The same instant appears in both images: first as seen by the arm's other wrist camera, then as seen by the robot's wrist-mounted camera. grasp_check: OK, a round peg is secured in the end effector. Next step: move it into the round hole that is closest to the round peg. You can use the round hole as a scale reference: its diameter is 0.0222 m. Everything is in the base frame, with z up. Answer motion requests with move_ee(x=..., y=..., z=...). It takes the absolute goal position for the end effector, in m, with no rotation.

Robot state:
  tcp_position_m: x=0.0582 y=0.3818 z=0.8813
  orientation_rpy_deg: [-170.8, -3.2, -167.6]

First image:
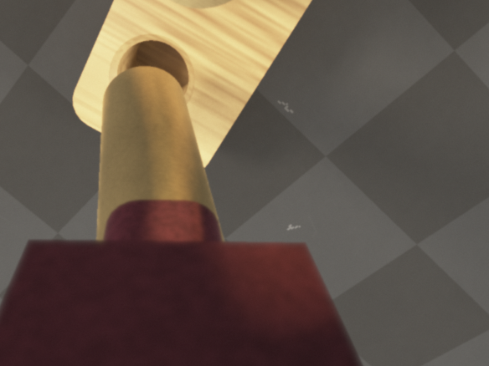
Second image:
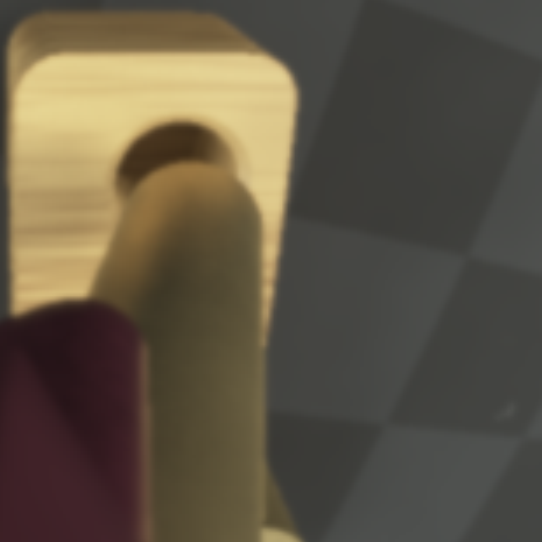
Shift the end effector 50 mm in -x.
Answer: move_ee(x=0.0082, y=0.3818, z=0.8813)
